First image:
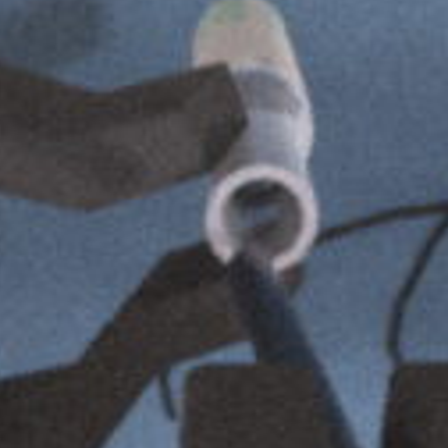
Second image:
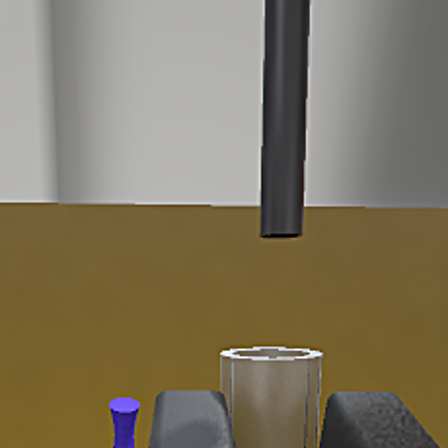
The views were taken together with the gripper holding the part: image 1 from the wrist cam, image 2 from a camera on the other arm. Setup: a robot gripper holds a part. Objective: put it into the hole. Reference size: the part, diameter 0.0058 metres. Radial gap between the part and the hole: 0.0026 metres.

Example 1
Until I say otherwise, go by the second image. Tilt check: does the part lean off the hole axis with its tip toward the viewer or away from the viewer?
Toward
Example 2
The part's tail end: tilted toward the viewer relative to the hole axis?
No
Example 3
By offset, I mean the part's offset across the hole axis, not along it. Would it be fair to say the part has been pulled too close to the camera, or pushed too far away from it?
pulled
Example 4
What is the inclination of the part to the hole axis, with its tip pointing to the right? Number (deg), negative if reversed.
0
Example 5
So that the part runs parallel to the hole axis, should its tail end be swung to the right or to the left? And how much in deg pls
0°
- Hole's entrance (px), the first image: (261, 220)
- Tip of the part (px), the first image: (249, 269)
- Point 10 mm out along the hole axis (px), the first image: (264, 243)
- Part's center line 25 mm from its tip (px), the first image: (278, 339)
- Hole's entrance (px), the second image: (270, 353)
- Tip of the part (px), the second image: (281, 235)
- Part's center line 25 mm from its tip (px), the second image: (286, 37)
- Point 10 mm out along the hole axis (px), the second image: (272, 281)
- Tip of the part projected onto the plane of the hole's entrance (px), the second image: (276, 355)
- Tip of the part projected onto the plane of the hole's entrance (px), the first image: (246, 230)
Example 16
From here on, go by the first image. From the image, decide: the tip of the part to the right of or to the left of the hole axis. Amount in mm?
Left, 2 mm
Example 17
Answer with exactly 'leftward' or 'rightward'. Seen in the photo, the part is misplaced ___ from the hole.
leftward
